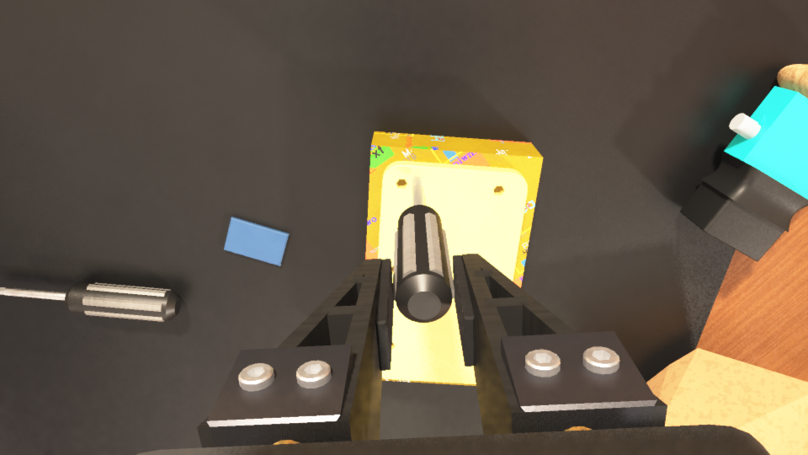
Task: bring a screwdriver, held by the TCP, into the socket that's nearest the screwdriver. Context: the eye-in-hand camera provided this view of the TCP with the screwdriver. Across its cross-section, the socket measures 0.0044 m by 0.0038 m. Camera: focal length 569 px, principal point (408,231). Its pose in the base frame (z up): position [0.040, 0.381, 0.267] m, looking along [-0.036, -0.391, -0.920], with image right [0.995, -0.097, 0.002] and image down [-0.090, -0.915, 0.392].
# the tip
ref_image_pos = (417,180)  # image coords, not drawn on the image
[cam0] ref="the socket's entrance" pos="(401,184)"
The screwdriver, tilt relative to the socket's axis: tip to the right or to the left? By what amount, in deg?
0 degrees
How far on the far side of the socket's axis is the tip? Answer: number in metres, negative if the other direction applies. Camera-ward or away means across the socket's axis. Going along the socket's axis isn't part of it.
-0.0025
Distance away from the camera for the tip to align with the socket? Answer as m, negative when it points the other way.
+0.0025
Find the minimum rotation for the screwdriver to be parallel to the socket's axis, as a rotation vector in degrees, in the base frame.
[-2, 0, 0]
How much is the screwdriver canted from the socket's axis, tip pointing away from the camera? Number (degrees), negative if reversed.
-2
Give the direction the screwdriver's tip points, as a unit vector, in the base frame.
[0.00, 0.03, -1.00]
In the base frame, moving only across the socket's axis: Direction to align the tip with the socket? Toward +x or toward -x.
-x
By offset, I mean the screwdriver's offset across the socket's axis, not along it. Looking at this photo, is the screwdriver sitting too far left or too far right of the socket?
It's sitting too far right.
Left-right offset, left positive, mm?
-6.0 mm
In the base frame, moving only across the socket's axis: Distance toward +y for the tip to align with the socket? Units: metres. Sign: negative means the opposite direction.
-0.0020
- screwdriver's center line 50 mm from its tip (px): (420,235)
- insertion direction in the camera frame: [0.00, -0.39, 0.92]
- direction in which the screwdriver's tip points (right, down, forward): [-0.01, -0.42, 0.91]
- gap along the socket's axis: 0.0027 m
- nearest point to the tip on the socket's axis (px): (401,186)
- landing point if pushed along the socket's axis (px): (416,178)
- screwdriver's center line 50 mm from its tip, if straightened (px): (419,230)
